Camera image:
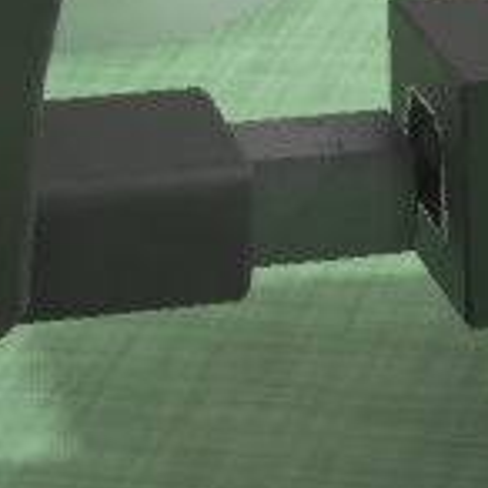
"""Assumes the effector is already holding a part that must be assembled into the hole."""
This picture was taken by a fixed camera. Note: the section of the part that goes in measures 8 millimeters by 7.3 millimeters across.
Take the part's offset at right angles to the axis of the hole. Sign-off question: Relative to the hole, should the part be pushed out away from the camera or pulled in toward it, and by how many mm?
In toward the camera, 2.1 mm
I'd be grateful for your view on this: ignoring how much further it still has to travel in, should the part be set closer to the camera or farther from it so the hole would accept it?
closer
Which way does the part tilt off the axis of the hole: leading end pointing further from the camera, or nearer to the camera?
Further
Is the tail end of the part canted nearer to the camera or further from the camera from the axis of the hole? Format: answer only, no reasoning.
Nearer
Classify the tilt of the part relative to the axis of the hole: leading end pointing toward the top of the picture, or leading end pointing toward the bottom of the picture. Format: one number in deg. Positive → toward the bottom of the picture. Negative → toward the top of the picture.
+2
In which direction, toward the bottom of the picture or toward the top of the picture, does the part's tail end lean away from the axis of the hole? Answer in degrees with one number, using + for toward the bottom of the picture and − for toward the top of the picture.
-2
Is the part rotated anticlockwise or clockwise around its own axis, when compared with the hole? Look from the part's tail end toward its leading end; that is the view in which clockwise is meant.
Clockwise
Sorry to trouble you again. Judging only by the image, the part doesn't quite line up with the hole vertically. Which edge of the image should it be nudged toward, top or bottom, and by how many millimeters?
Top, 0.9 mm
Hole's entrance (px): [425, 157]
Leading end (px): [400, 175]
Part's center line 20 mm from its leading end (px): [108, 203]
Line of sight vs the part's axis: 72°
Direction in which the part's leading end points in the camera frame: [0.96, -0.07, 0.27]
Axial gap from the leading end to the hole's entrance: 0.13 cm
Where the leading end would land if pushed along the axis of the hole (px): [419, 172]
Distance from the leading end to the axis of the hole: 0.23 cm
